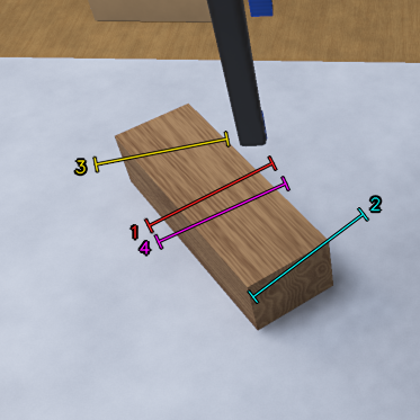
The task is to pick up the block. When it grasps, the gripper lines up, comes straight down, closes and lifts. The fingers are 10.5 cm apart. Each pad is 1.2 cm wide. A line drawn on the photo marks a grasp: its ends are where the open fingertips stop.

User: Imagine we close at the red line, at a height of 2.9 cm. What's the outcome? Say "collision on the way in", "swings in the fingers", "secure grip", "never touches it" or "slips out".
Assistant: secure grip
